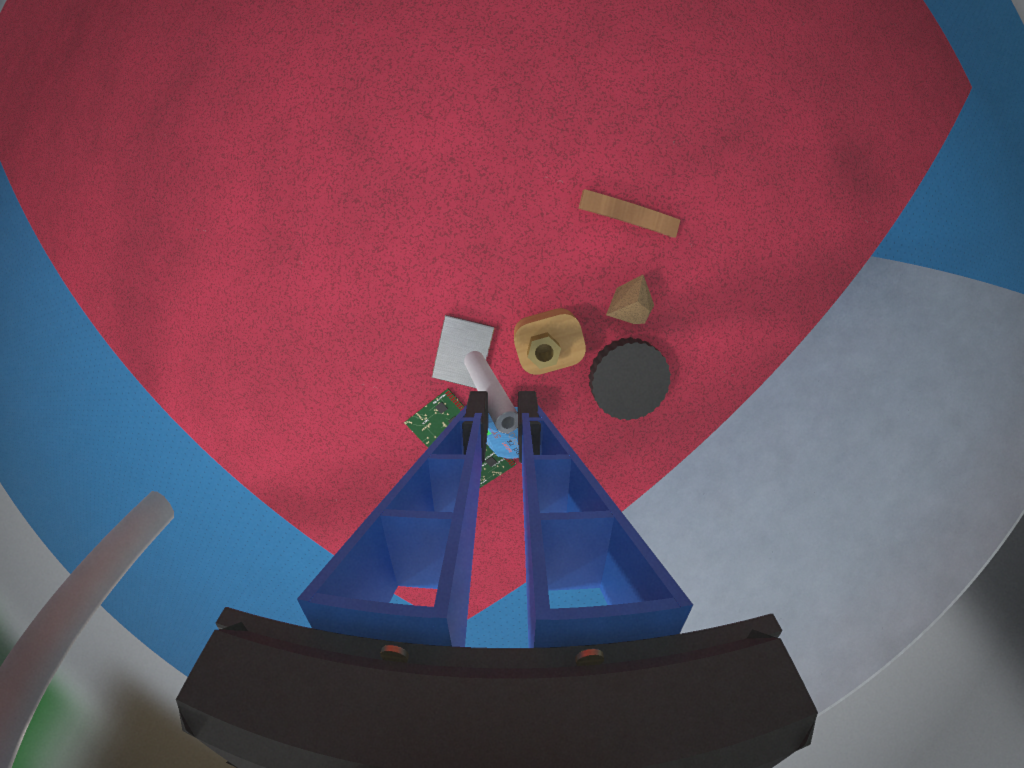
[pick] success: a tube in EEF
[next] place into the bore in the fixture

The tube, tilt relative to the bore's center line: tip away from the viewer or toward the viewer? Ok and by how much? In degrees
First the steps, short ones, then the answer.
Tip at (474, 360)
50 mm back along its center line: (499, 407)
If it were straight, that would be at (464, 395)
The difference has a component of 14.5 px away from the viewer
At about 2.11 px/mm, that's 14.5 / 2.11 = 6.9 mm
Its tail end leans asin(6.9 / 50) = 8° that way, so its tip points toward the viewer
=> 8° toward
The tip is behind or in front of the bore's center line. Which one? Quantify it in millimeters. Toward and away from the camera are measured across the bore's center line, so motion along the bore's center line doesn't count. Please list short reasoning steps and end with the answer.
Tip at (474, 360), bore at (544, 352)
Gap along the axis ≈ 21.1 mm
Pushed straight in, it lands at (477, 349)
Its miss has a component of 3.8 px toward the viewer
Scale that way ≈ 1.62 px/mm
Offset = 3.8 / 1.62 = 2.3 mm
=> 2.3 mm in front
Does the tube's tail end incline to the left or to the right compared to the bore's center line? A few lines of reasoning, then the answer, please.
Tip at (474, 360)
50 mm back along its center line: (499, 407)
If it were straight, that would be at (464, 395)
The difference has a component of 34.7 px to the right
At about 2.3 px/mm, that's 34.7 / 2.3 = 15.1 mm
Its tail end leans asin(15.1 / 50) = 18° that way, so its tip points to the left
=> Right
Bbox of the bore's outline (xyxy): [535, 343, 553, 361]
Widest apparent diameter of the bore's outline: 19 px
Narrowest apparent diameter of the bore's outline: 18 px
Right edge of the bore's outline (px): (553, 352)
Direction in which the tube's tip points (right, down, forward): [-0.30, -0.46, 0.83]
